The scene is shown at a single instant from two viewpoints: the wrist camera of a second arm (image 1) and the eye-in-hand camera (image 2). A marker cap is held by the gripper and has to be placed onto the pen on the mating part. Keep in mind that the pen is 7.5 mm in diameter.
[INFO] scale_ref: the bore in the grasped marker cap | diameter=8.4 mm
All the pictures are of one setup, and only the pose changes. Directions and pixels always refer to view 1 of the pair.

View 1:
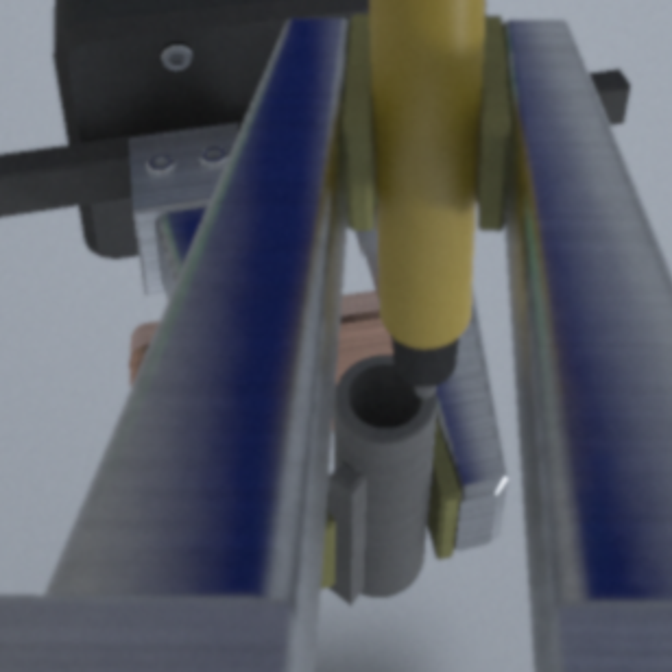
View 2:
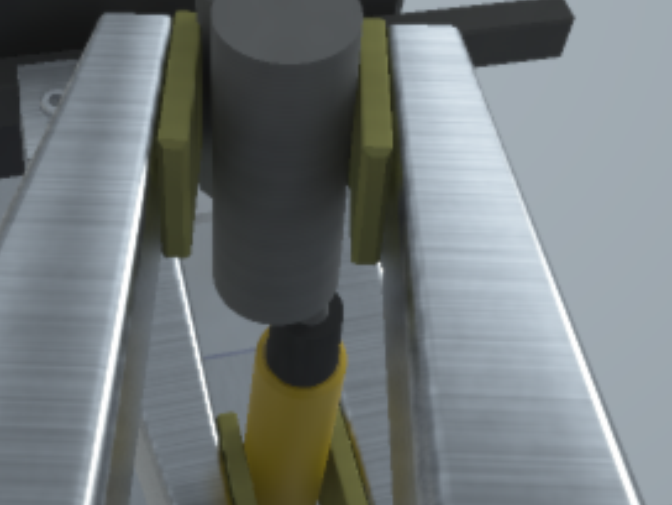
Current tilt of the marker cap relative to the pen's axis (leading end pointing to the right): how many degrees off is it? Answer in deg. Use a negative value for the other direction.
+2

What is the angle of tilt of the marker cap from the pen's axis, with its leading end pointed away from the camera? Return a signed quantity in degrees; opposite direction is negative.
+3

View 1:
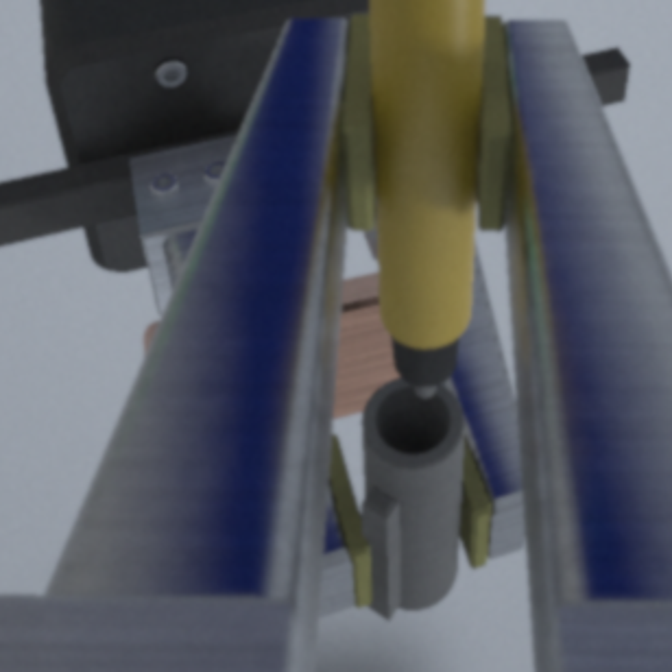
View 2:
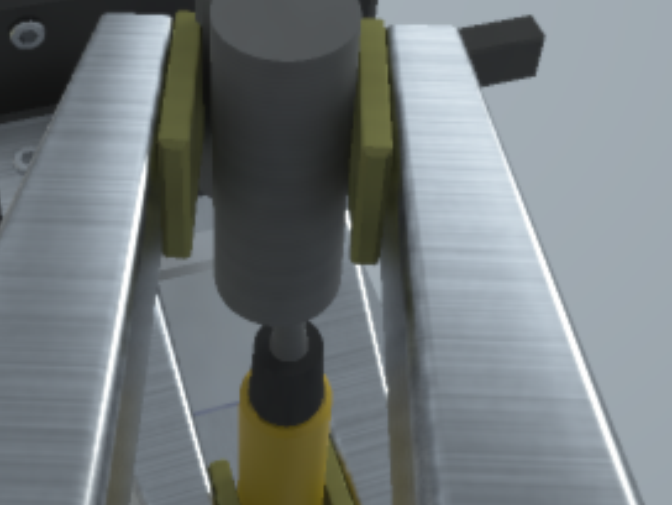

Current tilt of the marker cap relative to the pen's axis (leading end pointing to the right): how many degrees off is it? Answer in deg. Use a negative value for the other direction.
0

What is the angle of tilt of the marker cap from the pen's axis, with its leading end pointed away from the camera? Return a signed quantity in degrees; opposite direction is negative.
+1

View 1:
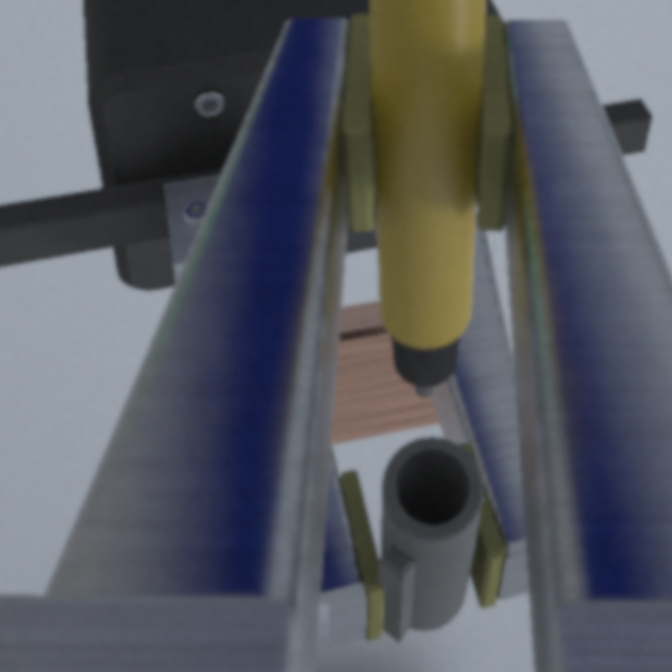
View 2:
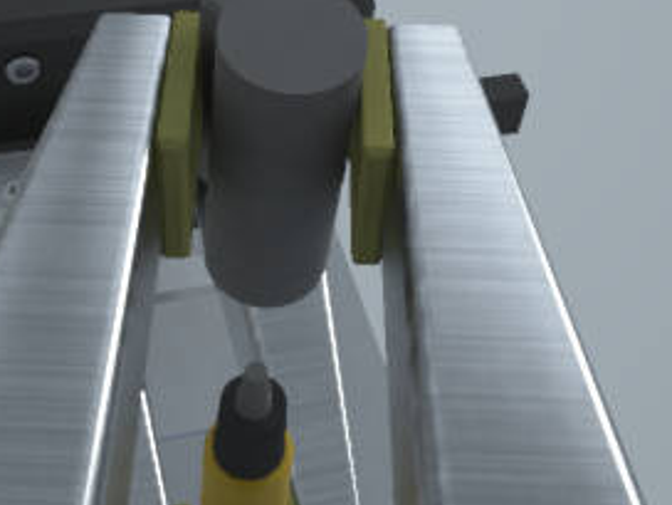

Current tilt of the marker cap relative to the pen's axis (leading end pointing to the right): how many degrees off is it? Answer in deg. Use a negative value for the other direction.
+2

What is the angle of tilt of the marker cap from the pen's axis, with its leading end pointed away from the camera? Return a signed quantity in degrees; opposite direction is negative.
-7

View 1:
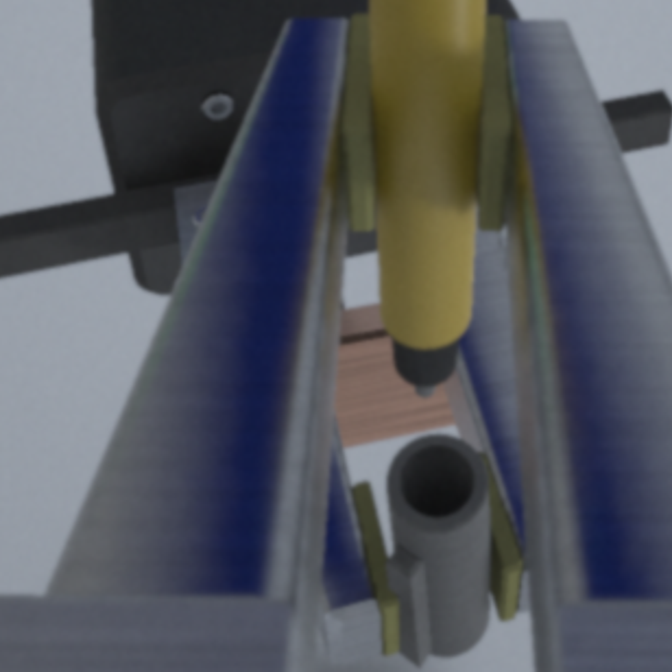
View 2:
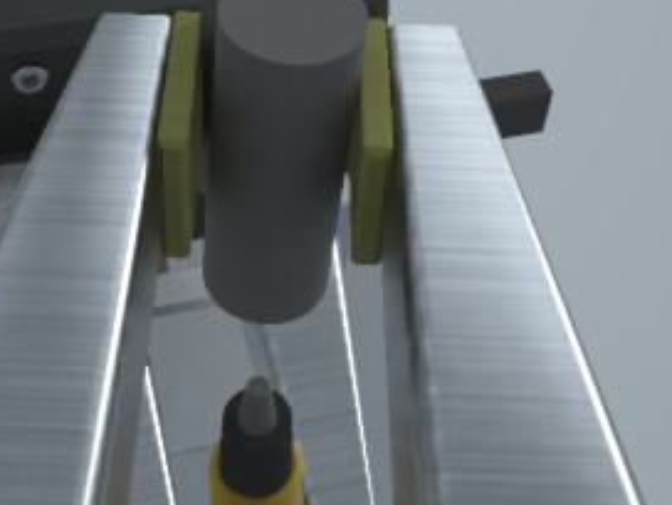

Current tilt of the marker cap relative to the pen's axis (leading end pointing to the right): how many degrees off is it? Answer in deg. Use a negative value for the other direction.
-3

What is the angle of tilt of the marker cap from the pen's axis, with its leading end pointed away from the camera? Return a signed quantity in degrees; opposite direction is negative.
-1
